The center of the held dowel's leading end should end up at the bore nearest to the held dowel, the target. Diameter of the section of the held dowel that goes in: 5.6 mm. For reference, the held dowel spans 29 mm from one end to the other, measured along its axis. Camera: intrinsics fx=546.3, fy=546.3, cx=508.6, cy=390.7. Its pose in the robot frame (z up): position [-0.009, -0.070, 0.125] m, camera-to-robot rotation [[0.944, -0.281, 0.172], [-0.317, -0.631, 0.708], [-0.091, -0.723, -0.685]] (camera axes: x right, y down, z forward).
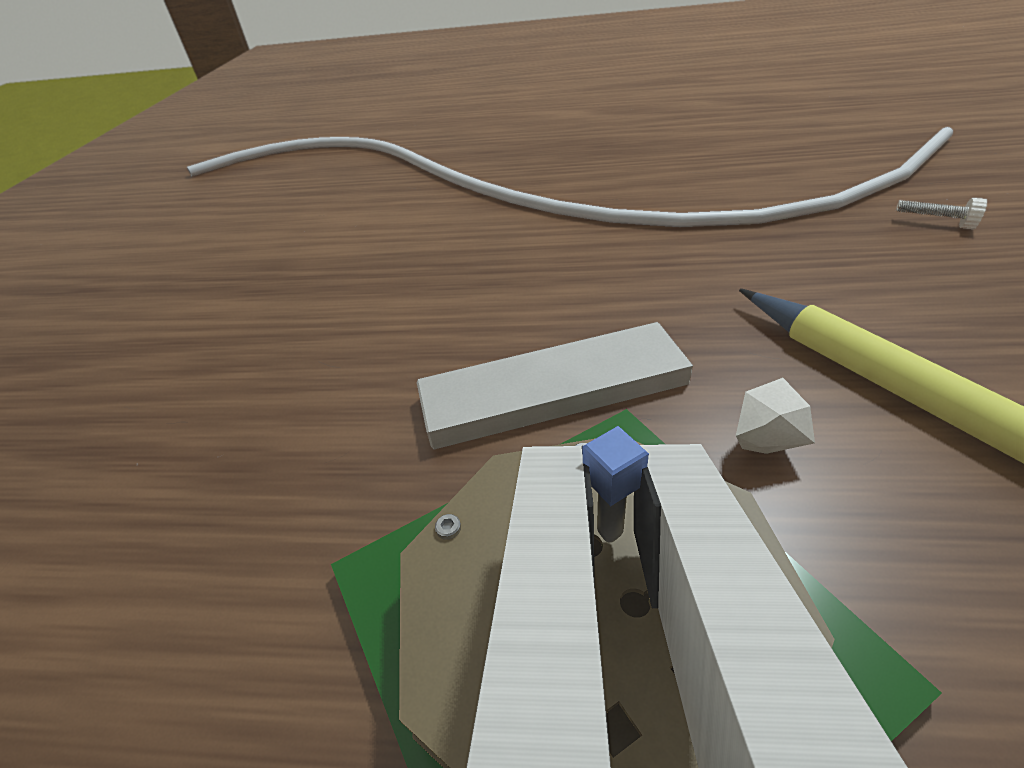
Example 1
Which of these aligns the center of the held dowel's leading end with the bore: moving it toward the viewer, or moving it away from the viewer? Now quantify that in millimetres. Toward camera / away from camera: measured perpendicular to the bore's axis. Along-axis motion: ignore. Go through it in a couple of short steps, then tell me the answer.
Leading end at (609, 536), bore at (588, 545)
Gap along the axis ≈ 2.3 mm
Pushed straight in, it lands at (609, 542)
Its miss has a component of 4.7 px away from the viewer
Scale that way ≈ 4.08 px/mm
Offset = 4.7 / 4.08 = 1.2 mm
Answer: 1.2 mm toward

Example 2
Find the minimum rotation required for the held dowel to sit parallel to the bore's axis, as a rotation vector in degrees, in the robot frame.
[0, 0, 0]

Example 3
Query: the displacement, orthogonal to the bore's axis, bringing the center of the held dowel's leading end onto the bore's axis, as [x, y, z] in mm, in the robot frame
[-4.4, 1.0, 0.0]

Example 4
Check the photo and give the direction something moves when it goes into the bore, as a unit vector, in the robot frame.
[0.00, 0.00, -1.00]

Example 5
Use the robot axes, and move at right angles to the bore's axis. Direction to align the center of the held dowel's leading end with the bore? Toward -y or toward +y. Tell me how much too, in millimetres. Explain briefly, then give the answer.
Move to the right ≈ -4.4 mm, along [0.89, -0.46, 0.00]
Move away from the viewer ≈ -1.2 mm, along [0.46, 0.89, 0.00]
y: -4.4 × -0.46 + -1.2 × 0.89 = 1.0 mm
Answer: 1.0 mm +y

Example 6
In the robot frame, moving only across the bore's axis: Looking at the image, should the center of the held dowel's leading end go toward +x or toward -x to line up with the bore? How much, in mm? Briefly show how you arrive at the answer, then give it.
Move to the right ≈ -4.4 mm, along [0.89, -0.46, 0.00]
Move away from the viewer ≈ -1.2 mm, along [0.46, 0.89, 0.00]
x: -4.4 × 0.89 + -1.2 × 0.46 = -4.5 mm
Answer: 4.5 mm -x
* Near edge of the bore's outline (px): (588, 557)
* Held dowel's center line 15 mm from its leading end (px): (612, 494)
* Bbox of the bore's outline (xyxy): [574, 532, 602, 557]
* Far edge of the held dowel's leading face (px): (609, 530)
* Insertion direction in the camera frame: [0.09, 0.72, 0.68]
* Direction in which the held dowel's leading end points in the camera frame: [0.09, 0.72, 0.68]
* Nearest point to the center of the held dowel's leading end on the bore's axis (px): (588, 539)
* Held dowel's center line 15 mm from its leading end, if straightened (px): (612, 494)
